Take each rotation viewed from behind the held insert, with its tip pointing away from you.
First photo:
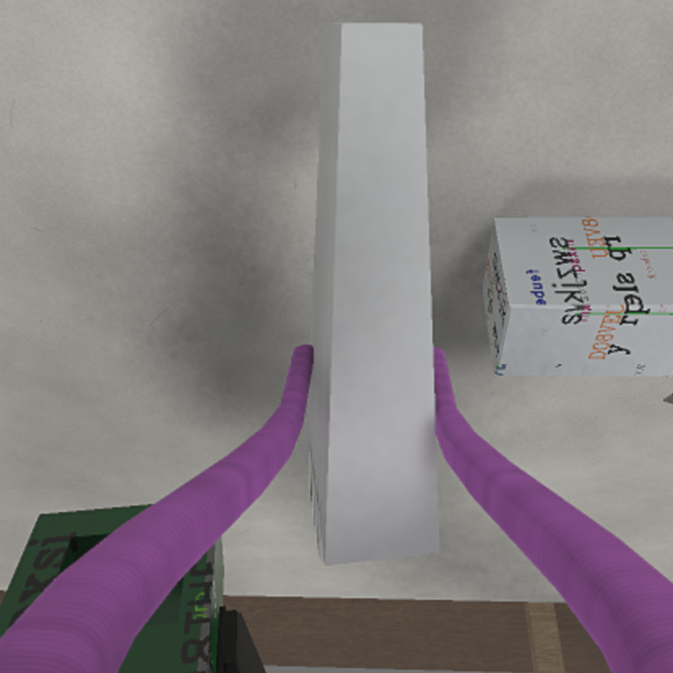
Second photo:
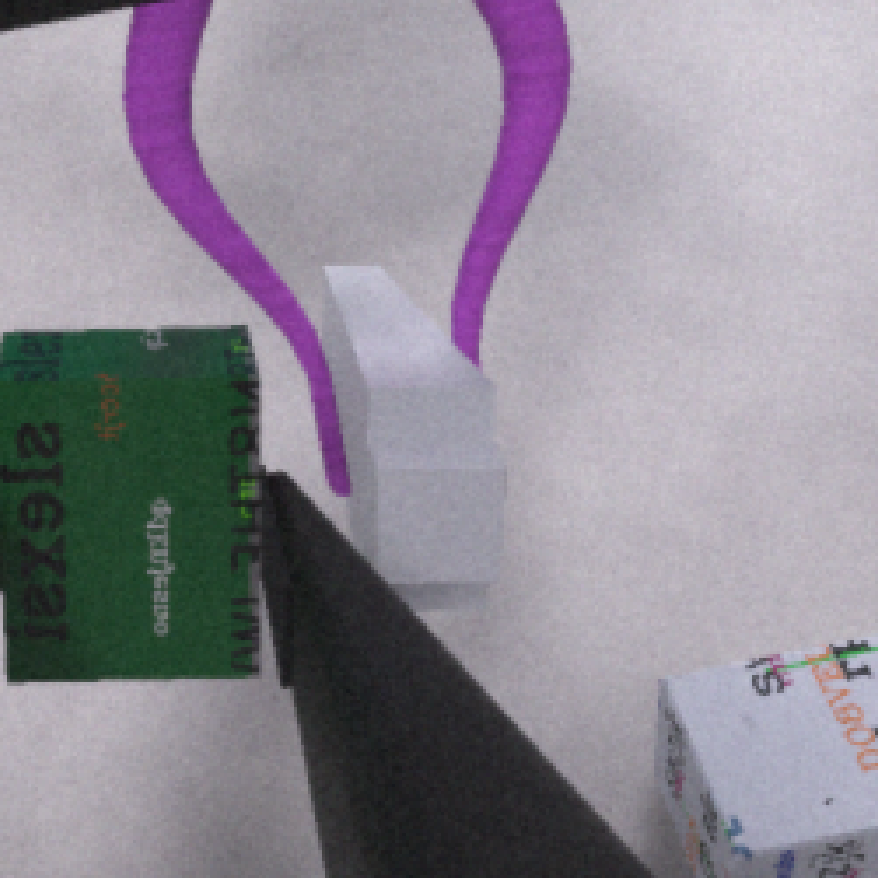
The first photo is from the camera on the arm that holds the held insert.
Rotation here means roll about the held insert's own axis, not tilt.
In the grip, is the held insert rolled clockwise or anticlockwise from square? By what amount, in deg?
10° anticlockwise
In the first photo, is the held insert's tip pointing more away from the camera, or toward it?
away
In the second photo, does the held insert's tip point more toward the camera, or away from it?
toward
